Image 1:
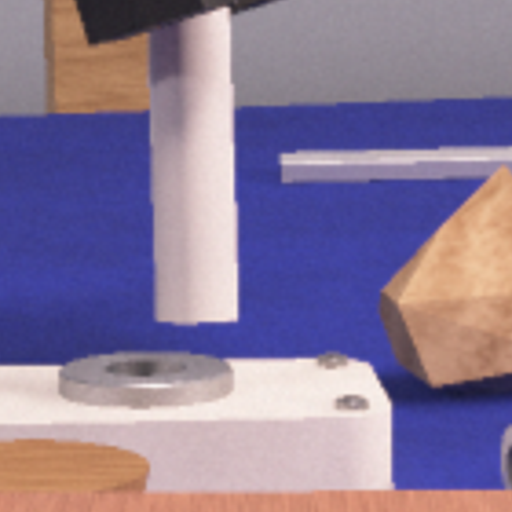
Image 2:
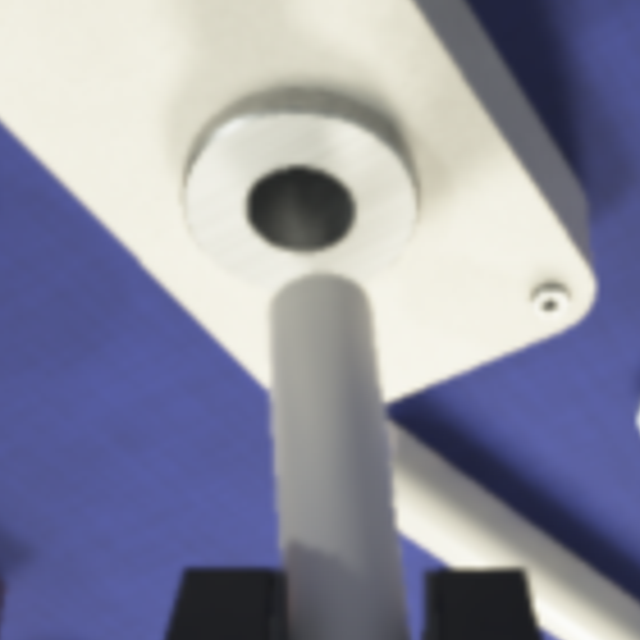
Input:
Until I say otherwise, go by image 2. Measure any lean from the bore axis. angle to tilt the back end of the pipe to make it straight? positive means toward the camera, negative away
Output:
-3.4°

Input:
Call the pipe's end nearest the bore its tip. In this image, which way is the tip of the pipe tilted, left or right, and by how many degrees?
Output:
Left, 4.6 degrees

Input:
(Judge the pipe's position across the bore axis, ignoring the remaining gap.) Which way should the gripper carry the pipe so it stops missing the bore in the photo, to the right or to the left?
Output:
It should carry it to the left.

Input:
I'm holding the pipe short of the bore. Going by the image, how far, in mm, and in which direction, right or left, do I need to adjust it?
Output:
2 mm, left

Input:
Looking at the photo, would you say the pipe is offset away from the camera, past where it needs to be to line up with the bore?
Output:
Yes

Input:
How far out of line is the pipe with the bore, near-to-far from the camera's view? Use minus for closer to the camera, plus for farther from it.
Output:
+7 mm

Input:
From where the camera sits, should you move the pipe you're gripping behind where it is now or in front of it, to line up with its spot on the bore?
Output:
In front
